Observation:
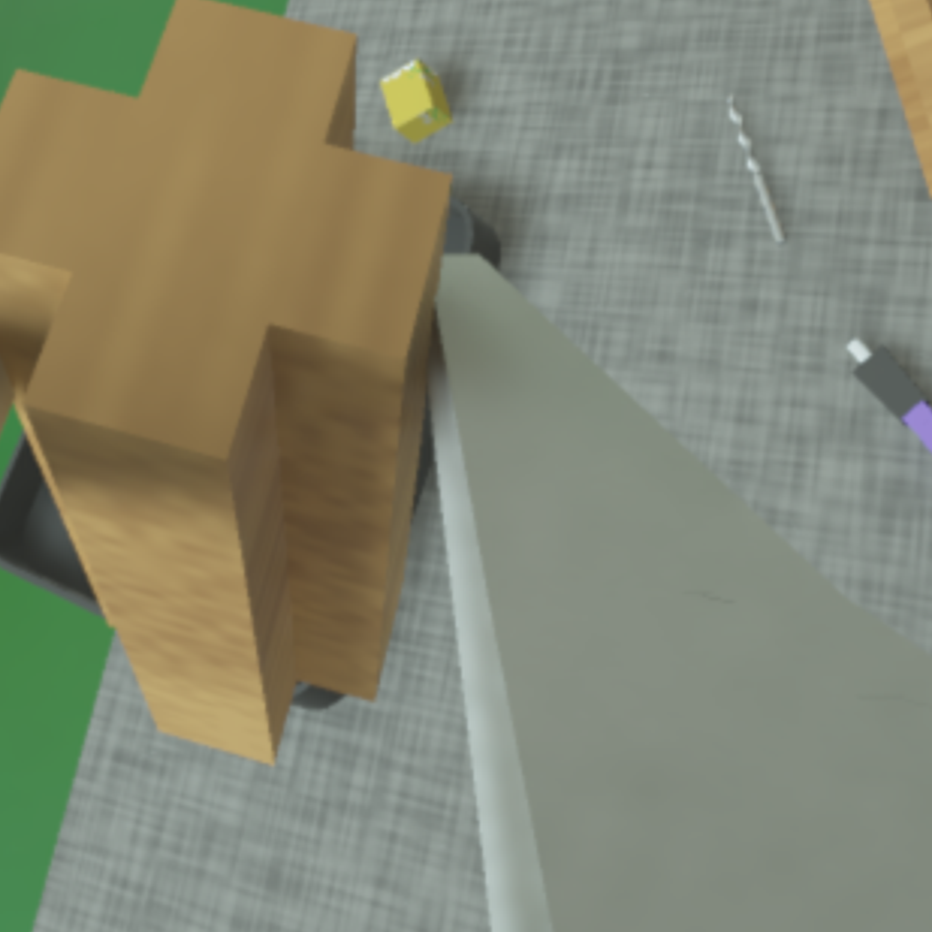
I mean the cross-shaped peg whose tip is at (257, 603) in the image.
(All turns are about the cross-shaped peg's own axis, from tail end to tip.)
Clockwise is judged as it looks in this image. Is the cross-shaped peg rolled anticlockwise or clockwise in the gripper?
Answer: Clockwise
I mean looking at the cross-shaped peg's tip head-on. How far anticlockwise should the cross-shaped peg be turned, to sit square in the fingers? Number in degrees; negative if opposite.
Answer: -15.1
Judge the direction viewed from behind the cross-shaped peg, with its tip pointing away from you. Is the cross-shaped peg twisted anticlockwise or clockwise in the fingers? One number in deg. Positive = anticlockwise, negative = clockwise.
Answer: -15.1
